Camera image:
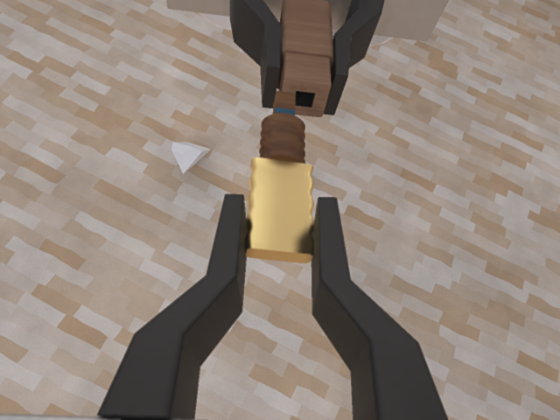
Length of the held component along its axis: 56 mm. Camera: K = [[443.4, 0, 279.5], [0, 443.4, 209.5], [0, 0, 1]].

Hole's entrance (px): (304, 99)
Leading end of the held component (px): (284, 96)
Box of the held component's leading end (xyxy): [276, 90, 292, 103]
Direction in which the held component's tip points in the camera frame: [0.03, -0.83, 0.55]
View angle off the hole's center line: 43 deg
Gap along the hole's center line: 14.1 mm
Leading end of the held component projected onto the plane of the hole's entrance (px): (285, 67)

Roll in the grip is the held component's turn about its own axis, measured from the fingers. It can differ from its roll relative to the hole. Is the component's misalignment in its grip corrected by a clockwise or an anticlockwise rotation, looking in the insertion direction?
Anticlockwise

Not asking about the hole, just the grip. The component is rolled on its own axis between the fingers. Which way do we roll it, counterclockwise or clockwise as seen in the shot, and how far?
Counterclockwise, 9°

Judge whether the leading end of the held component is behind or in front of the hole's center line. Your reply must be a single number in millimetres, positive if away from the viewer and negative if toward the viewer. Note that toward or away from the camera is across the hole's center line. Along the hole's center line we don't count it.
-14.0

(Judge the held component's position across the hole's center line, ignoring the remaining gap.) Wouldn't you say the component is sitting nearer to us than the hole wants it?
Yes

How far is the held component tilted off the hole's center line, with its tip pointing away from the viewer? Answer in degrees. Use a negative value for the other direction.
0
